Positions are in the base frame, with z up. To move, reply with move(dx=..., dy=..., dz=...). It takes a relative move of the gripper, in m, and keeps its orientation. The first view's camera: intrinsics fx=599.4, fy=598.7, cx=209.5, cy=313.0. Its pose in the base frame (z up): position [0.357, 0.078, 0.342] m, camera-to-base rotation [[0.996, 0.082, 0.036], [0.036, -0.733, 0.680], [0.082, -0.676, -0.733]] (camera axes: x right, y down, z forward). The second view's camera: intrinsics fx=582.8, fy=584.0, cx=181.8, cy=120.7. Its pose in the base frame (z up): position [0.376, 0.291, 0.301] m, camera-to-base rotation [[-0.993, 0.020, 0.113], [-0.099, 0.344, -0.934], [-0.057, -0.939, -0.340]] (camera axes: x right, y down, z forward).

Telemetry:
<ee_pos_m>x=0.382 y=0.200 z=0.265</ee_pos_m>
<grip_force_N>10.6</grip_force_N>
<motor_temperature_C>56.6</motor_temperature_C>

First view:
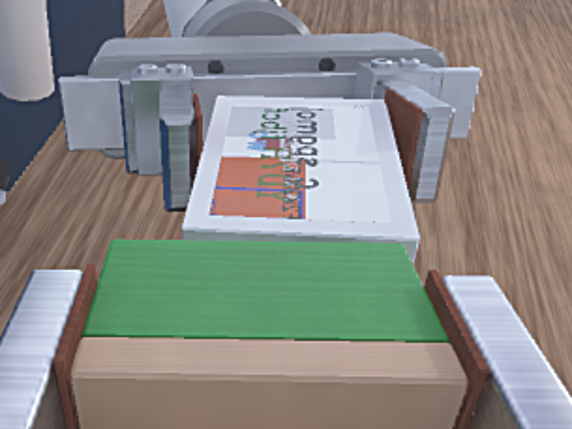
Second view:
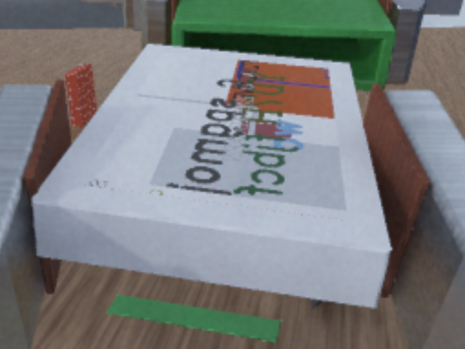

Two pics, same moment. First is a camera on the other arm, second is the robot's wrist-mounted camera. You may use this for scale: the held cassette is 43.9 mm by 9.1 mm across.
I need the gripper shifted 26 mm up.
move(dx=0.000, dy=0.000, dz=0.026)
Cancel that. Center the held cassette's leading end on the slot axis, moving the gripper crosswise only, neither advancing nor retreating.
move(dx=-0.008, dy=0.000, dz=-0.001)
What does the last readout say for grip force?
10.6 N
